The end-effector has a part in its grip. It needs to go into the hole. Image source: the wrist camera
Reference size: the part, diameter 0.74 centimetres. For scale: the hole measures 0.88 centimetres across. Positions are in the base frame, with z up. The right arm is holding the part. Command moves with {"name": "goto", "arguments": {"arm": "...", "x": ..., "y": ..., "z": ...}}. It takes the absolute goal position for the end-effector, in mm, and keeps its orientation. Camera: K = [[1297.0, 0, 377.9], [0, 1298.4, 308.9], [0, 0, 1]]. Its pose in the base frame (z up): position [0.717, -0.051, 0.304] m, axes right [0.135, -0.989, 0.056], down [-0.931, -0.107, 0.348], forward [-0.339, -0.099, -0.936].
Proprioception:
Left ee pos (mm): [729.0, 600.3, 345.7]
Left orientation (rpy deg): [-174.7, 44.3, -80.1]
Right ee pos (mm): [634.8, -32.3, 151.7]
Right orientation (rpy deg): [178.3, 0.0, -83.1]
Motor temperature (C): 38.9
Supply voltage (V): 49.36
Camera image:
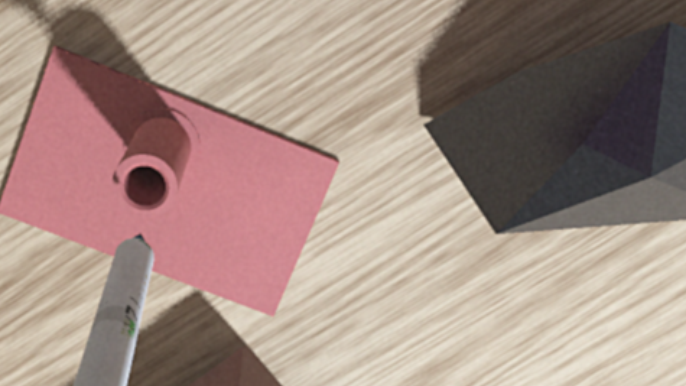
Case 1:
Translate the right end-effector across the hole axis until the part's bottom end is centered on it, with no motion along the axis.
{"name": "goto", "arguments": {"arm": "right", "x": 641.4, "y": -31.3, "z": 151.7}}

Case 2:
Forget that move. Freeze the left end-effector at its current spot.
{"name": "goto", "arguments": {"arm": "left", "x": 729.0, "y": 600.3, "z": 345.7}}

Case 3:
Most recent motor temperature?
38.9 C
